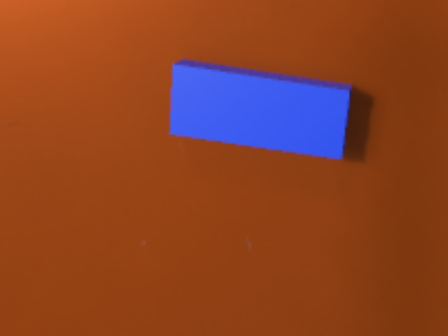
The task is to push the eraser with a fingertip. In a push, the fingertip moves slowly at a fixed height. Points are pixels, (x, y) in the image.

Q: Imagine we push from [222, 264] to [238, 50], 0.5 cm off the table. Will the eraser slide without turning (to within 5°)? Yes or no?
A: No
